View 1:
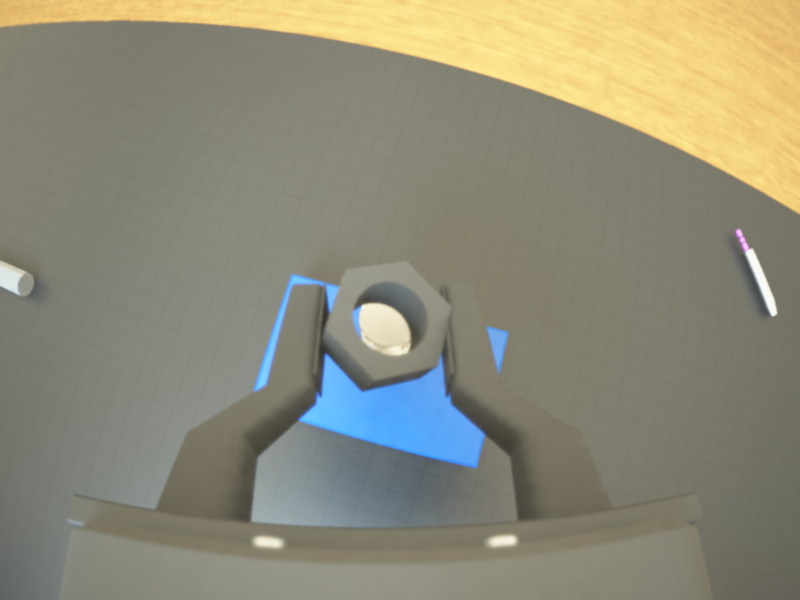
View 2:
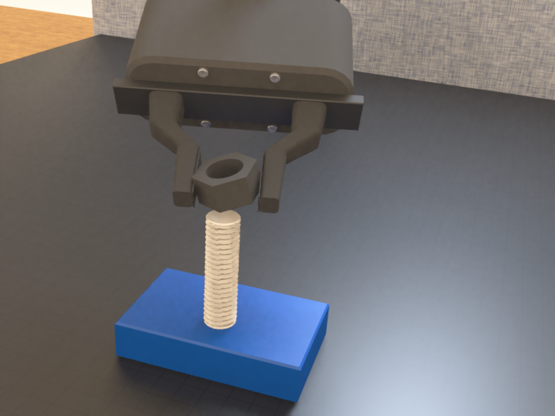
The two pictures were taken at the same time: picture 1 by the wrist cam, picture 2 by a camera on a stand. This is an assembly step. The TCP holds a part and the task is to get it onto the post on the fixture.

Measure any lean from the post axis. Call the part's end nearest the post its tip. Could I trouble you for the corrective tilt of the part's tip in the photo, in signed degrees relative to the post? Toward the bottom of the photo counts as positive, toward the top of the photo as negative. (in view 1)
-7.0°

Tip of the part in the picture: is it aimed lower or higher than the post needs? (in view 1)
lower

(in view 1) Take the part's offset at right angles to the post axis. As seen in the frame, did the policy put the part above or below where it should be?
Below

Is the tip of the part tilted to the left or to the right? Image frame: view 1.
The tip is tilted to the left.

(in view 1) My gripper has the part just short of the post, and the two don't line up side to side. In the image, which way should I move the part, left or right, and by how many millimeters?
Right, 2.7 mm

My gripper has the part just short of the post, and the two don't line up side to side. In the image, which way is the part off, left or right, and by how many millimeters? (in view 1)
Left, 2.7 mm

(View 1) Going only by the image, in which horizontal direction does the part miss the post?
Leftward
